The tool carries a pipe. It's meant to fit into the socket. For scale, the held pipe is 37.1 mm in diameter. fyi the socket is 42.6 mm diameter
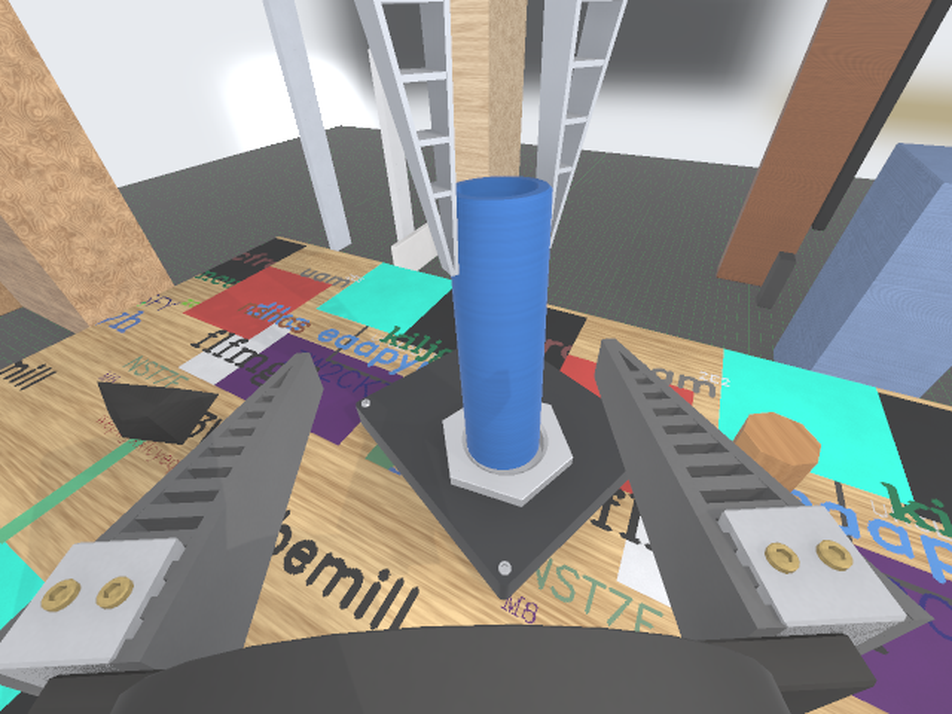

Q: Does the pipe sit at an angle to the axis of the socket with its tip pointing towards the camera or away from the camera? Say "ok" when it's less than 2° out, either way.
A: Towards

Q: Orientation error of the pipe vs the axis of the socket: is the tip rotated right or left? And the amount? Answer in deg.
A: 2° right

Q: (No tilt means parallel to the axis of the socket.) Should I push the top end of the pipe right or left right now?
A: Right

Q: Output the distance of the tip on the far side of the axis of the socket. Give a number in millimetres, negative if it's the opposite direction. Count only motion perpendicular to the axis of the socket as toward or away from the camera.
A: -8.4

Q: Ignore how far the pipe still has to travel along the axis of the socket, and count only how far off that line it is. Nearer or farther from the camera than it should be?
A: nearer

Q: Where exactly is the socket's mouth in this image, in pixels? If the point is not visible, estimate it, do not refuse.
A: [504, 437]

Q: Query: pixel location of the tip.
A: [502, 440]

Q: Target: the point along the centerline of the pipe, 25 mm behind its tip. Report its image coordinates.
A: [502, 404]

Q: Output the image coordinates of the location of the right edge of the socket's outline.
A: [544, 439]

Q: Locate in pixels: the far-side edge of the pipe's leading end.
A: [503, 415]

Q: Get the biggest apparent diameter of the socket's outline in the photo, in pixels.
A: 79

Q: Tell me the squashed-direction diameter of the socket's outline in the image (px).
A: 63

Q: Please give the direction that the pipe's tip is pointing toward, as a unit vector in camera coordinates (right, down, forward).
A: [0.05, 0.82, 0.57]

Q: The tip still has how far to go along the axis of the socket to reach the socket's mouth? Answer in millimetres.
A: 8.3 mm

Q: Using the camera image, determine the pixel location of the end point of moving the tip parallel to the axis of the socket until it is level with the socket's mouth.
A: [502, 450]

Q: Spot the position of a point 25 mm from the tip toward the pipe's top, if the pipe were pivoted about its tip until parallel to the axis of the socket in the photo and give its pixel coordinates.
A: [503, 407]
